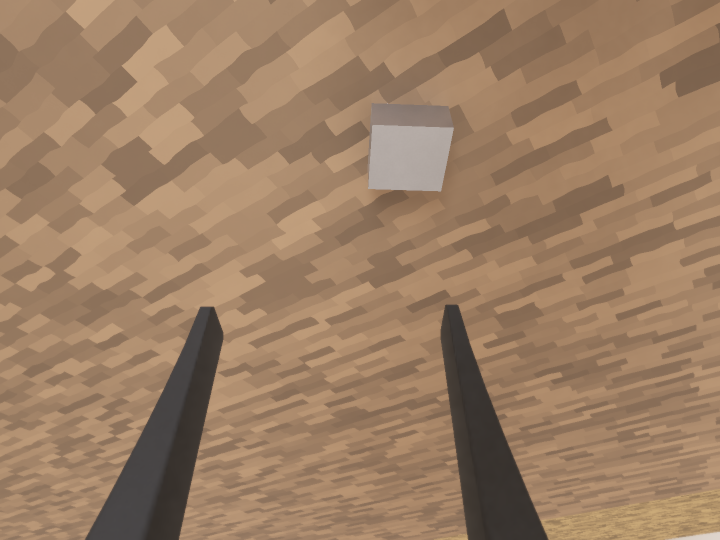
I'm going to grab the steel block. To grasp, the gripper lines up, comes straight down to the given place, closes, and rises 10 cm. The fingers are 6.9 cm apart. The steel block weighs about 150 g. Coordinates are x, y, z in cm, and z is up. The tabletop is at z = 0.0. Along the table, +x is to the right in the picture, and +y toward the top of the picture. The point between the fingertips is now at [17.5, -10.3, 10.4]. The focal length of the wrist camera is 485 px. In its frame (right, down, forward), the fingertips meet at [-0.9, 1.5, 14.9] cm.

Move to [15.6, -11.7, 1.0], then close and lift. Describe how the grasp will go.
A finger hits the steel block on the way in.

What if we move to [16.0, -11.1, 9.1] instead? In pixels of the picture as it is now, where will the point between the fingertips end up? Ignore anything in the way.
[288, 306]

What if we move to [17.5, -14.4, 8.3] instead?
[337, 340]

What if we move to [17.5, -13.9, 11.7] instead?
[333, 413]
